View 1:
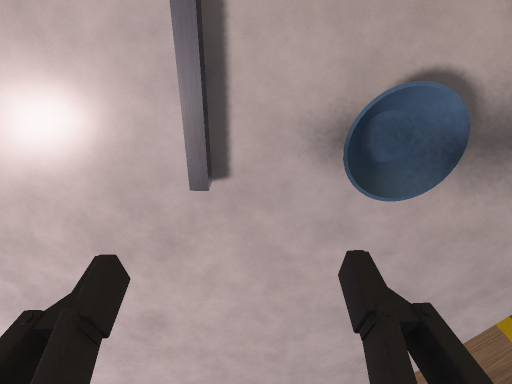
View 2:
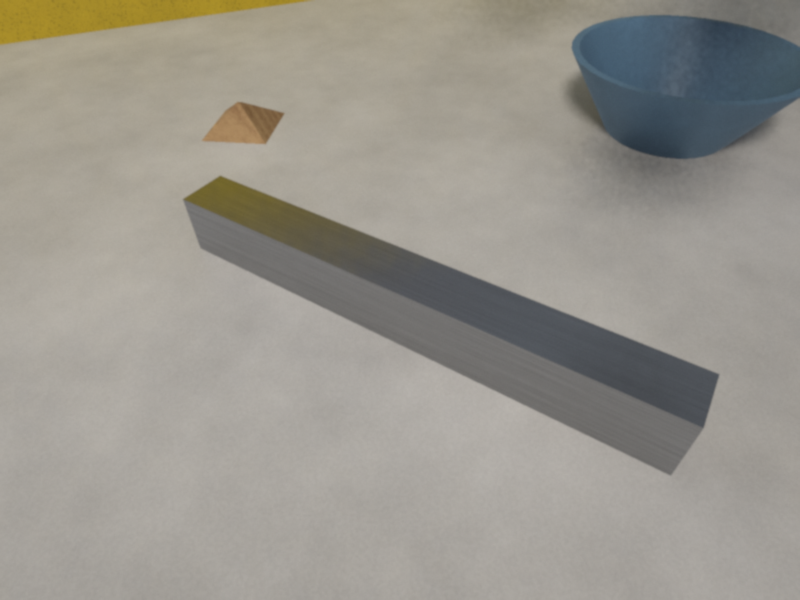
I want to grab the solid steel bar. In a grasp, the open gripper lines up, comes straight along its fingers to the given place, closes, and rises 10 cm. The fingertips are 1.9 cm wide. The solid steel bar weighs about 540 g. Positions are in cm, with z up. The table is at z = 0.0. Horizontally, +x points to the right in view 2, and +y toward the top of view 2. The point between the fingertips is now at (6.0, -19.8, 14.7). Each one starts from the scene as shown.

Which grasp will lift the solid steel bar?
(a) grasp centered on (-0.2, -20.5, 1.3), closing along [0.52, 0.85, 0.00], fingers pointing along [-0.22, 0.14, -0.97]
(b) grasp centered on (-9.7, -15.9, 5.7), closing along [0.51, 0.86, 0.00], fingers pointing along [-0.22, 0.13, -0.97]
(a)

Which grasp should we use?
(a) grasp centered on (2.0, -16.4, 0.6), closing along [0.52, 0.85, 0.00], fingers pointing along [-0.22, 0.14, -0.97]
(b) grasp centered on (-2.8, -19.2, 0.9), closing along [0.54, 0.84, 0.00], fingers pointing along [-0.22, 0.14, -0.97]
(b)

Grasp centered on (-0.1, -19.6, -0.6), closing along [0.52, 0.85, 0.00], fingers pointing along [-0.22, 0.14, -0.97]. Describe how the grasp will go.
A finger hits the table on the way in.

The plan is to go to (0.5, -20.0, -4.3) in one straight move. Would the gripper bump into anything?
Yes.

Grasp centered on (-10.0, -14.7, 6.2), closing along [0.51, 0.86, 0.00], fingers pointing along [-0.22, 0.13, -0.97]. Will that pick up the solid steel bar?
No.

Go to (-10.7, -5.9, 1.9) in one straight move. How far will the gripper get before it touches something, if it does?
All the way

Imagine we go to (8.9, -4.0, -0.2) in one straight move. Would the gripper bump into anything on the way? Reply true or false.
true

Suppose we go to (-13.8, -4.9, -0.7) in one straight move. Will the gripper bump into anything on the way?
Yes
